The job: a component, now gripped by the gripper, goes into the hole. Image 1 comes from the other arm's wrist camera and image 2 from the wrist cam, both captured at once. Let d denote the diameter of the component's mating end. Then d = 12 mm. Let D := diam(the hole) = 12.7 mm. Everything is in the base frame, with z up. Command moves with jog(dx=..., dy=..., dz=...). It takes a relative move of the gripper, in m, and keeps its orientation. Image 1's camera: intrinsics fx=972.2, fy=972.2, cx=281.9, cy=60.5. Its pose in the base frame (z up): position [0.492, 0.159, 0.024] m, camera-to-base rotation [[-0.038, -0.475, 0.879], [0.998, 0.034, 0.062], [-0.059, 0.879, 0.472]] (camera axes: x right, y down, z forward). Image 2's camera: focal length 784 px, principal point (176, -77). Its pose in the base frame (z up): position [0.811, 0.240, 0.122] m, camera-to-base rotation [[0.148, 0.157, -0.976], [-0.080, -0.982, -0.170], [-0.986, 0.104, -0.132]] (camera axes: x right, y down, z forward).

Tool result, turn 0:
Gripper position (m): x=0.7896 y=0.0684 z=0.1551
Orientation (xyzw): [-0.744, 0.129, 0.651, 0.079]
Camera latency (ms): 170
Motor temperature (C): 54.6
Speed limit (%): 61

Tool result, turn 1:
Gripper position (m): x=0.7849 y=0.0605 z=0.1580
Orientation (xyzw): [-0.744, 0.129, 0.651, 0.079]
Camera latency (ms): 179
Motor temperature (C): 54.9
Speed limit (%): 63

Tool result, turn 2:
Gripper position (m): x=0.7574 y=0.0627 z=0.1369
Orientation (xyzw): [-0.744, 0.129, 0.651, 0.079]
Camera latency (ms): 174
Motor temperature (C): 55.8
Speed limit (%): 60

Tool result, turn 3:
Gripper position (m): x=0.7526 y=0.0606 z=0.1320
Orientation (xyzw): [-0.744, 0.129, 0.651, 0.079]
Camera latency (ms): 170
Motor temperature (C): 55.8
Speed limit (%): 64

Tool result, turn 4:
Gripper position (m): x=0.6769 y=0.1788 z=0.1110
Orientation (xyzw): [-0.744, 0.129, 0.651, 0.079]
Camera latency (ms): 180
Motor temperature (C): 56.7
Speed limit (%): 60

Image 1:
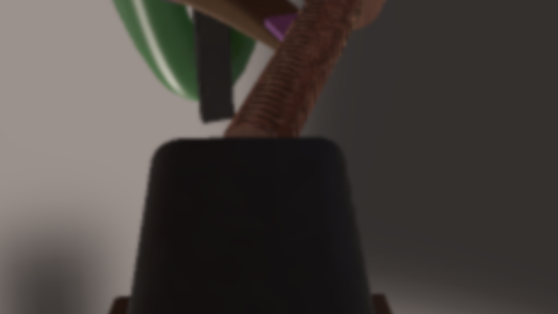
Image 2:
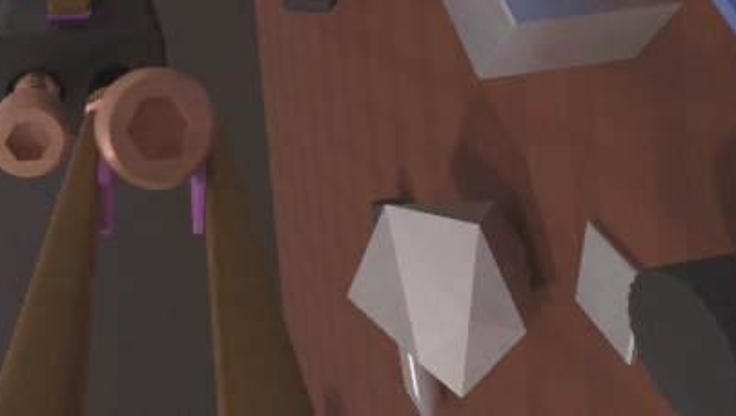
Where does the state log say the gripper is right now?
x=0.6769 y=0.1788 z=0.1110
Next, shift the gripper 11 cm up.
jog(dx=0.0000, dy=0.0000, dz=0.1100)
